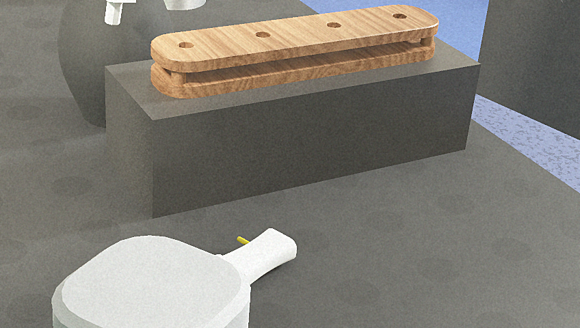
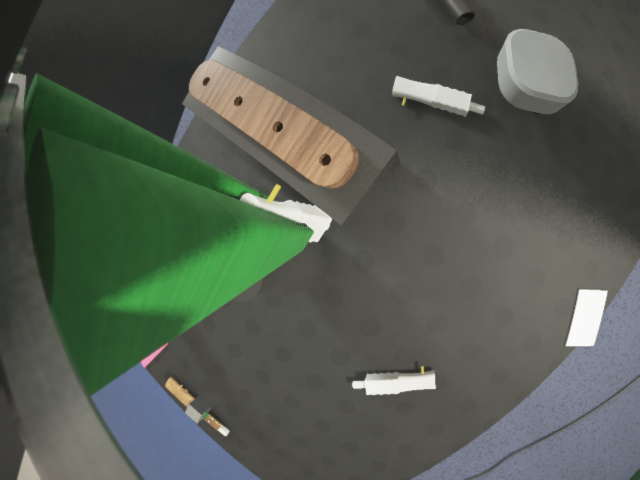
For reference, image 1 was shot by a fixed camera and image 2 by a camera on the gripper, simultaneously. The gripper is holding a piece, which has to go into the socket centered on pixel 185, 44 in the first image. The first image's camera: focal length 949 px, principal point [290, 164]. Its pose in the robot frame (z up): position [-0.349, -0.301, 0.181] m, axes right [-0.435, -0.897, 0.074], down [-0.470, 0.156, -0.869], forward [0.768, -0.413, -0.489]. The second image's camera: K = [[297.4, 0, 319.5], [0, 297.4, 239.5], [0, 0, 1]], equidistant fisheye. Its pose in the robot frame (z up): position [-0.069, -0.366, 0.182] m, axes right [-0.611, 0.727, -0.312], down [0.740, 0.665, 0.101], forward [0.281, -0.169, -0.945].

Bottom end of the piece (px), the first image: [112, 22]
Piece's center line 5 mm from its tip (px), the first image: [113, 9]
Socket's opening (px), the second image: [324, 159]
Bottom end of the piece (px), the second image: [324, 224]
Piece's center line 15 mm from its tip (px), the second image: [309, 223]
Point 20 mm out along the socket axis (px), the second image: [309, 151]
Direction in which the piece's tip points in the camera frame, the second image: [0.43, 0.00, 0.90]
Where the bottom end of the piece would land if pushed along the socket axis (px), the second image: [325, 224]
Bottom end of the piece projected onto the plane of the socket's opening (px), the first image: [112, 27]
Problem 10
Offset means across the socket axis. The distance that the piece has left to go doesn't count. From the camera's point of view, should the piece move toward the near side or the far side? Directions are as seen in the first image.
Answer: Toward the near side.
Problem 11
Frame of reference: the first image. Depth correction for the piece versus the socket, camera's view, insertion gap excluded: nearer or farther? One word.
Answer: nearer
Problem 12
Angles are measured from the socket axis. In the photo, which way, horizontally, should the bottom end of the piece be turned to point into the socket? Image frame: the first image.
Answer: Right
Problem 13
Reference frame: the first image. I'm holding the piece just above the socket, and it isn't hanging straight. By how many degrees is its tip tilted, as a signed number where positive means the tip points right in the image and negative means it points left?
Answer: -8°
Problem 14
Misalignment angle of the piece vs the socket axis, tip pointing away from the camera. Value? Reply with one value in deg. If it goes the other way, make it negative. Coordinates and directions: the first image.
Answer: -3
